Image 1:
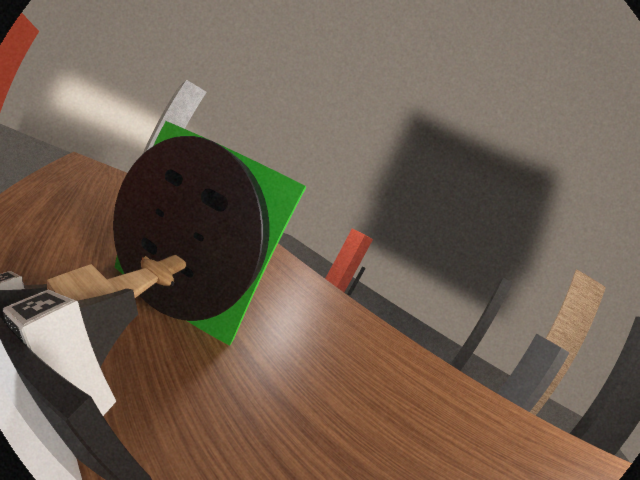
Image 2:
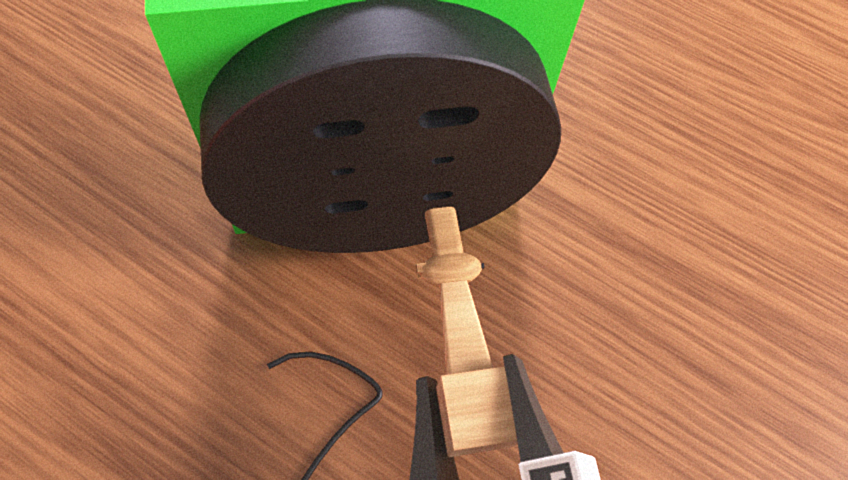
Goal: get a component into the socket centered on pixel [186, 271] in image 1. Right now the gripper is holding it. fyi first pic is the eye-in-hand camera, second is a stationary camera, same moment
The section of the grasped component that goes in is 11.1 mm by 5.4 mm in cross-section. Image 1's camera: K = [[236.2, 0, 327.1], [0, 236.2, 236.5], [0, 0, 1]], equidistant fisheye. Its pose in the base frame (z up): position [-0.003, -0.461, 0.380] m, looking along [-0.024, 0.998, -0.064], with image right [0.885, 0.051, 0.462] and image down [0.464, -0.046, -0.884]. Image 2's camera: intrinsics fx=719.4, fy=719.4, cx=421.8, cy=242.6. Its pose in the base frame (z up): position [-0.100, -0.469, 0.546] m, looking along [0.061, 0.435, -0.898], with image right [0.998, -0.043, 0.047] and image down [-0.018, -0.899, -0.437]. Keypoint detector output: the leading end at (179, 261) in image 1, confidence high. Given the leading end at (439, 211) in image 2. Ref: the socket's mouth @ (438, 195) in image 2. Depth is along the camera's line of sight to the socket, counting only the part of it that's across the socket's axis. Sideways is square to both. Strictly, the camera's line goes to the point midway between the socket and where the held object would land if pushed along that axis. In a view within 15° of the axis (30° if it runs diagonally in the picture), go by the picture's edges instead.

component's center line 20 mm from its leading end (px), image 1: (159, 270)
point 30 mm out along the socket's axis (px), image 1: (160, 283)
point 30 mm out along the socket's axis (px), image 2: (452, 267)
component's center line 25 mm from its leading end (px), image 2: (451, 275)
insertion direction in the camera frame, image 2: [-0.16, -0.89, 0.42]
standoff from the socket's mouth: 11.0 mm
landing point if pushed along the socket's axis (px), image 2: (434, 184)
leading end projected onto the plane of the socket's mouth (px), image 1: (187, 258)

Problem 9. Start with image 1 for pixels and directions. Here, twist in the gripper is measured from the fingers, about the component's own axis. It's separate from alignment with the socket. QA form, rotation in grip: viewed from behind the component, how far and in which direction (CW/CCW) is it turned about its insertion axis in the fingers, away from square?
27° CW

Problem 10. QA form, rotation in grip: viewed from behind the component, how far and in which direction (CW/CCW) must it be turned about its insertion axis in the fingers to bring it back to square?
27° CCW

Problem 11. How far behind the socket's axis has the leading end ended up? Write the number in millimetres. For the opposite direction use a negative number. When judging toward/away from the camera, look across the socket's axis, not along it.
-5.1

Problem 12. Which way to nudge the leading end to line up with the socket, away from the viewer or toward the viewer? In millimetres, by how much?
5.1 mm away

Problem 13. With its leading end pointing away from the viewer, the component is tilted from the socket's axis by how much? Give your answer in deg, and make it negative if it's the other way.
-2
